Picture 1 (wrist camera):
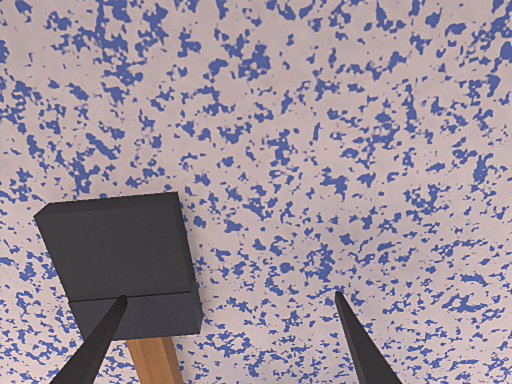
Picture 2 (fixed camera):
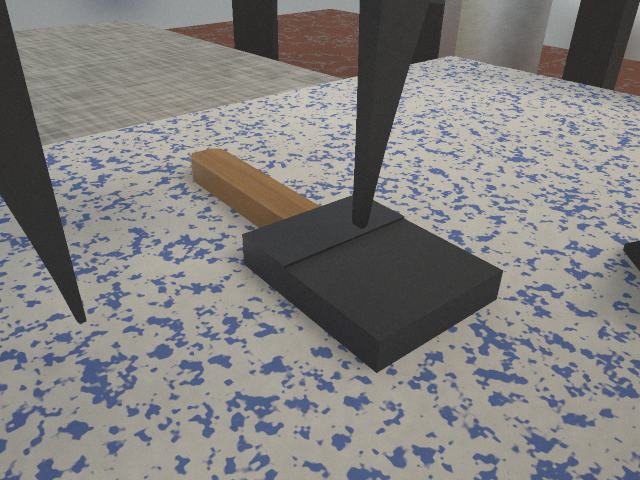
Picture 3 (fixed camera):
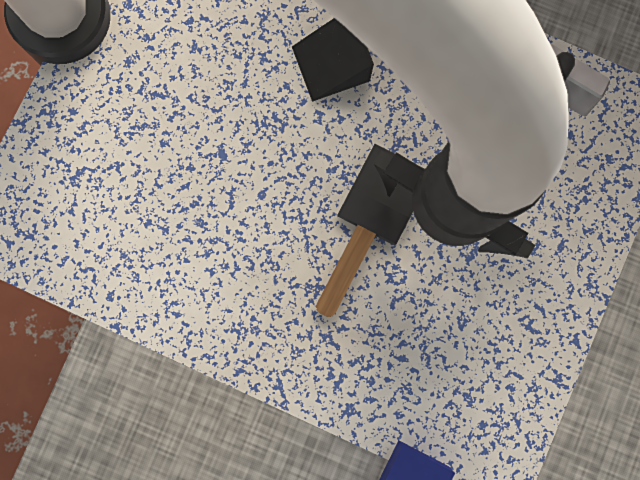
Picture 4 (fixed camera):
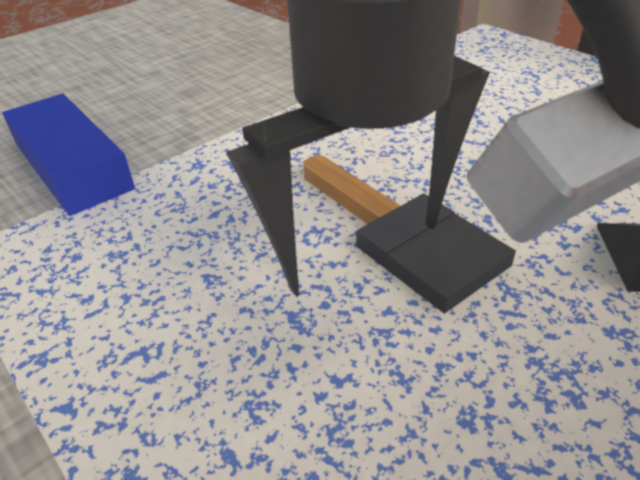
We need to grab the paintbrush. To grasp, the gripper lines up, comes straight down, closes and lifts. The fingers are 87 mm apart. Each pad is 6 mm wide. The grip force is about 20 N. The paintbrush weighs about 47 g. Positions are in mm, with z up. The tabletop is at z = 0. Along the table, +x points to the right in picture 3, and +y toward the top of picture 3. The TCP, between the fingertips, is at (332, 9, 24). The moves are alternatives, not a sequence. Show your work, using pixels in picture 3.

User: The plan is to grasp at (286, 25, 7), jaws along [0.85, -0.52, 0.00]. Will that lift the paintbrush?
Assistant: Open fingertips: (336, 180) and (421, 231)
Their height above the table: 7 mm
Way in: clear.
The fingers overlap it by 6 mm from their tips.
Width at the pads: 57 mm
Once gripped, the pads press on it head-on.
Weight: about 47 g
Center of mass: (371, 220), 15 mm horizontally from the middle of where it's gripped
The pads can hold that.
Answer: Yes

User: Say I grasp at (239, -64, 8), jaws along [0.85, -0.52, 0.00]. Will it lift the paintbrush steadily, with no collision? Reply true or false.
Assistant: Open fingertips: (282, 281) and (369, 334)
Their height above the table: 8 mm
Way in: clear.
The fingers overlap it by 4 mm from their tips.
Width at the pads: 17 mm
Once gripped, the pads press on it head-on.
Weight: about 47 g
Center of mass: (371, 220), 86 mm horizontally from the middle of where it's gripped
The pads can hold that.
Answer: true

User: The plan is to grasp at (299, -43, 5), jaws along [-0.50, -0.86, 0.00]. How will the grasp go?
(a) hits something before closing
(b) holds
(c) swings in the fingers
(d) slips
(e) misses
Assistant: Open fingertips: (369, 327) and (419, 240)
Their height above the table: 5 mm
Way in: clear.
Between the pads: nothing. They close 13 mm to the side of it.
Answer: e

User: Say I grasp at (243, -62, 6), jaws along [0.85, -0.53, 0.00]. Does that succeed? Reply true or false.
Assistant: Open fingertips: (287, 277) and (372, 331)
Their height above the table: 6 mm
Way in: clear.
The fingers overlap it by 6 mm from their tips.
Width at the pads: 17 mm
Once gripped, the pads press on it about 5° from head-on.
Weight: about 47 g
Center of mass: (371, 220), 82 mm horizontally from the middle of where it's gripped
The pads can hold that.
Answer: true

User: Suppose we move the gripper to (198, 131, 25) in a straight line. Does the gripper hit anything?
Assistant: Path of the gripper's tip: (434, 221) to (278, 81)
Height above the table: 24 mm to 25 mm
Nothing is in the way.
Answer: No.

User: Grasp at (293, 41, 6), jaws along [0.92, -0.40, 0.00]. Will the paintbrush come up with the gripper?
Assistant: Open fingertips: (341, 168) and (432, 206)
Their height above the table: 6 mm
Way in: clear.
The fingers overlap it by 6 mm from their tips.
Width at the pads: 57 mm
Once gripped, the pads press on it head-on.
Weight: about 47 g
Center of mass: (371, 220), 32 mm horizontally from the middle of where it's gripped
The pads can hold that.
Answer: Yes
